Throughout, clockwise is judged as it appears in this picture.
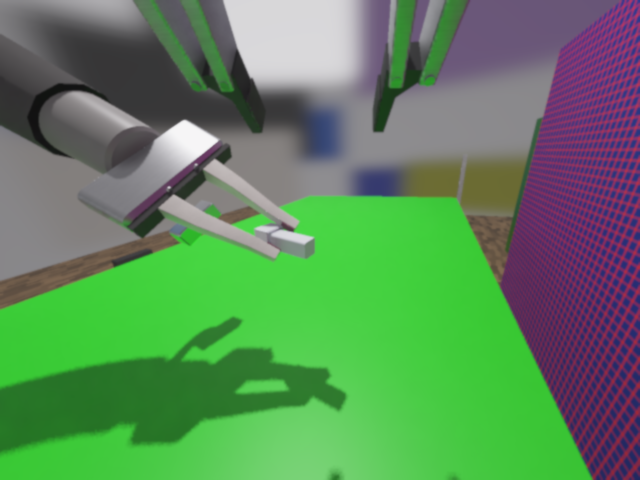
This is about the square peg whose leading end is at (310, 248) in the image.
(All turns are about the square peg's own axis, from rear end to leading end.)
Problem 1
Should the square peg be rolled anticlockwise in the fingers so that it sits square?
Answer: Yes
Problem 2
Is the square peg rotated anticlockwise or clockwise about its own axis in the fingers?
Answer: Clockwise
